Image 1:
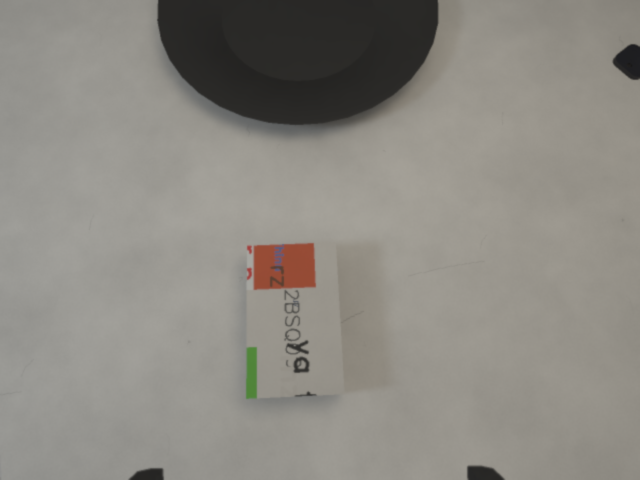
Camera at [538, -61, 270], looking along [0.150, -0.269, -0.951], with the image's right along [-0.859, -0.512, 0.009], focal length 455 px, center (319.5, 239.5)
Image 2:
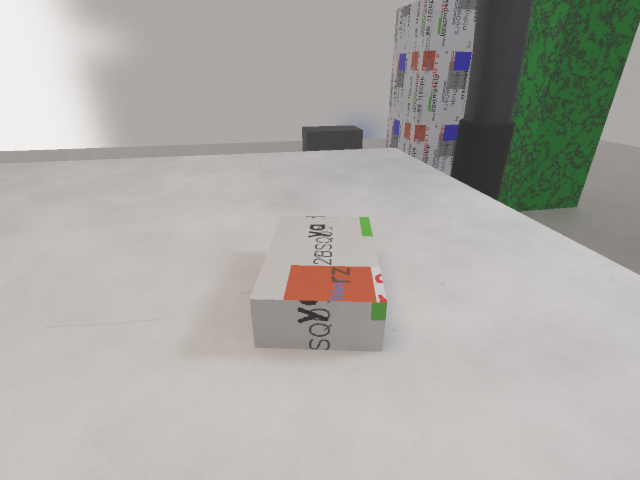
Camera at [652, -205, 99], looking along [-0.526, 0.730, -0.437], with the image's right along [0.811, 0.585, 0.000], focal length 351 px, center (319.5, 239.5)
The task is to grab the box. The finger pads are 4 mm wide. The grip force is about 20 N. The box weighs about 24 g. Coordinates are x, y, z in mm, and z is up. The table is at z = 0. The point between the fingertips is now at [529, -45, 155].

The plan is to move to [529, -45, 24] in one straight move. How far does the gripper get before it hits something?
All the way
